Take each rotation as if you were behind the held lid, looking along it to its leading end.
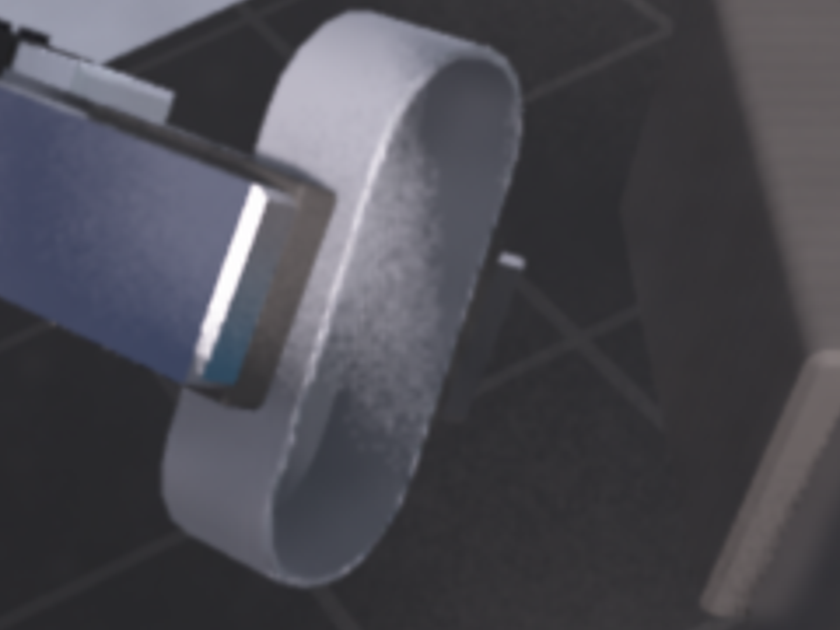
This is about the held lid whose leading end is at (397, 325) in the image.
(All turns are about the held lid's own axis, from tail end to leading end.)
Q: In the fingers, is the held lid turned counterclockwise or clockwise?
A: clockwise
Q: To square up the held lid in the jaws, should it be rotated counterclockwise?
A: yes
